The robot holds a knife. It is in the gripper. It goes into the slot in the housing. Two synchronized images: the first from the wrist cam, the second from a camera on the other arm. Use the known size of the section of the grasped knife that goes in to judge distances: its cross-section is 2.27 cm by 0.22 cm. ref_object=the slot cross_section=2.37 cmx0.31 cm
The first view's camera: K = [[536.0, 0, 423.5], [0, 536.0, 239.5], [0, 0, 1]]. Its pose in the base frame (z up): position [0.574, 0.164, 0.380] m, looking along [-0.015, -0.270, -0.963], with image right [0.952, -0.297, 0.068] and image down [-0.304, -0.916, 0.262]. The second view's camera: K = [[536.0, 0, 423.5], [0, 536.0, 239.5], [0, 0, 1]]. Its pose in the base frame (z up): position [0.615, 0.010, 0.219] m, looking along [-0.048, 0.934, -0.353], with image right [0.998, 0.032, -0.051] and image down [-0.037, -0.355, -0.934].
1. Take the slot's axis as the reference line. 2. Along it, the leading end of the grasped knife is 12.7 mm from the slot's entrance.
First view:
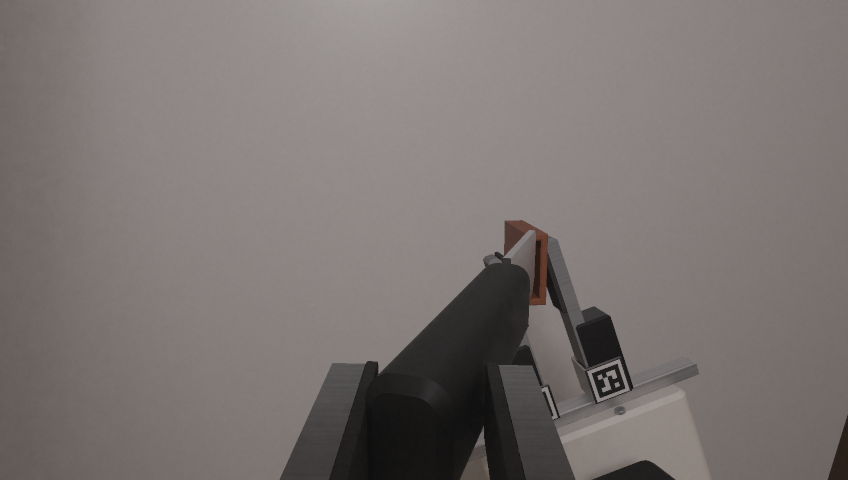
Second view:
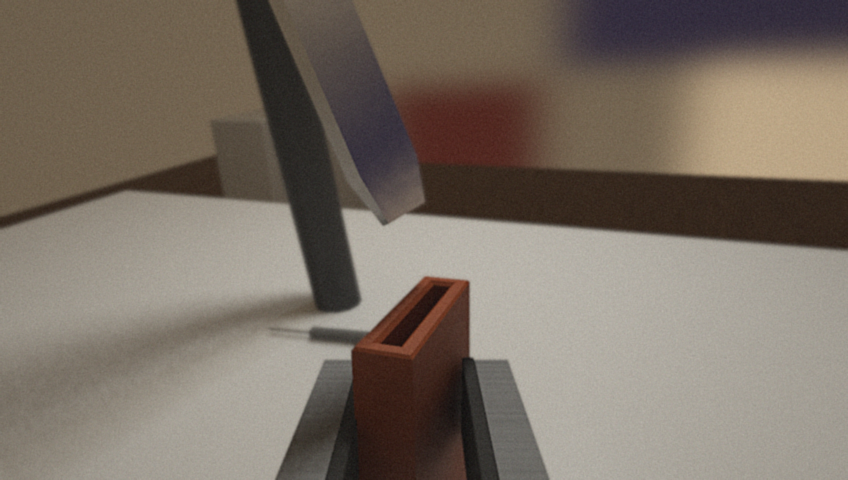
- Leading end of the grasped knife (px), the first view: (533, 257)
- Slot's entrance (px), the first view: (536, 270)
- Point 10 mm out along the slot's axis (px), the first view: (544, 276)
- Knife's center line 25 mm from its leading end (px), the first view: (523, 272)
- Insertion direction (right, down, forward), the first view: [-0.07, -0.17, 0.98]
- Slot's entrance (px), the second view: (419, 308)
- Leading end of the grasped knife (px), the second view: (405, 213)
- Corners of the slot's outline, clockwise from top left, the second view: (433, 281), (450, 283), (400, 344), (378, 341)
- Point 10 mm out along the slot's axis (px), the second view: (417, 245)
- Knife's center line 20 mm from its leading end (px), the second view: (356, 96)
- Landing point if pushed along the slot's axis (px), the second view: (407, 286)
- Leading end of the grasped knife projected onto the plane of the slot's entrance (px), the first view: (525, 250)
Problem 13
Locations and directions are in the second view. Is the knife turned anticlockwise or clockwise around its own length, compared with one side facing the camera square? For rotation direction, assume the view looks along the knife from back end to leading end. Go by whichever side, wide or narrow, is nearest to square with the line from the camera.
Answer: Clockwise
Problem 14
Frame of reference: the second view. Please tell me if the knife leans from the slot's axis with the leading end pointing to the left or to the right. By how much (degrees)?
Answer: 21 degrees right
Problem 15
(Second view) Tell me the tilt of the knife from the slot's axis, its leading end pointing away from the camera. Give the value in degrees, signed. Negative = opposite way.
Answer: -9
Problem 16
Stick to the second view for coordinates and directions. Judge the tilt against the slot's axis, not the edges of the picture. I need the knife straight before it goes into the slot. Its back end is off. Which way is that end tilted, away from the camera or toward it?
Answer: Away from the camera.
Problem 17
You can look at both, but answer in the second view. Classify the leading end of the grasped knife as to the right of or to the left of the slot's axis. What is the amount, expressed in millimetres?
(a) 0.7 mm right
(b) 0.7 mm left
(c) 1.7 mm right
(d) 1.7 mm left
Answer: d
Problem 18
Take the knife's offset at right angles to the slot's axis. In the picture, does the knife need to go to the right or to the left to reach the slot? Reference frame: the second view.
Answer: It needs to go to the right.
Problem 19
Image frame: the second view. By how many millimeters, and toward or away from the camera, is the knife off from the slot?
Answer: 9.5 mm away from the camera.
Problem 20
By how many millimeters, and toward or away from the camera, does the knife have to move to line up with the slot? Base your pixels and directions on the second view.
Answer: 9.5 mm toward the camera.
